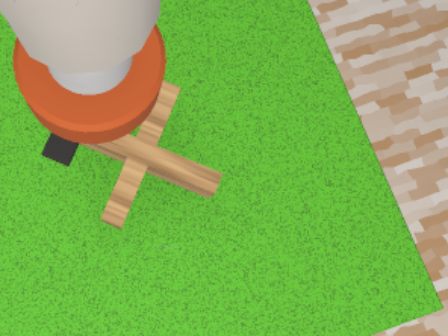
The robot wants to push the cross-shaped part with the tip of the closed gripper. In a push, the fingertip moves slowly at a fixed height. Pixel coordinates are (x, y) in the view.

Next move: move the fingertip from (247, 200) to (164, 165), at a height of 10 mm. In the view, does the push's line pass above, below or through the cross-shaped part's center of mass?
Through it

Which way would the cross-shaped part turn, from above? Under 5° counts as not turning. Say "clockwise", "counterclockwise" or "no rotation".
no rotation
